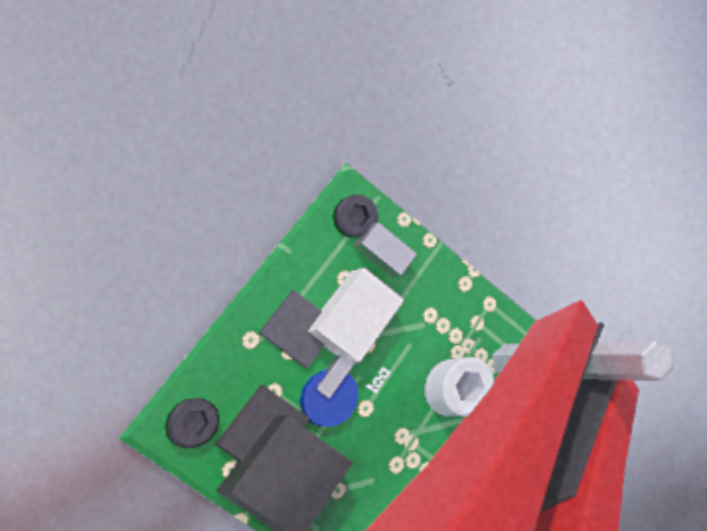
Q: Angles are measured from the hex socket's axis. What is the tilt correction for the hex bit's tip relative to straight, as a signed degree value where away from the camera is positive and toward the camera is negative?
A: -6°
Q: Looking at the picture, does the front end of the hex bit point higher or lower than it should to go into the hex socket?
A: higher
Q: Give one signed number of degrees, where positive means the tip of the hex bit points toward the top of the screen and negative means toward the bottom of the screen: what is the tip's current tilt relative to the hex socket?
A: 2
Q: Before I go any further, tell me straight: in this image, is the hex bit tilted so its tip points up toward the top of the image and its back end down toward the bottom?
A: Yes
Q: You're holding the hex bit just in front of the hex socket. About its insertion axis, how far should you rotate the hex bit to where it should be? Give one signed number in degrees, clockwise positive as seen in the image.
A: -16°
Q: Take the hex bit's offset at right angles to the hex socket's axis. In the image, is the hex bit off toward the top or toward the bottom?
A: Top
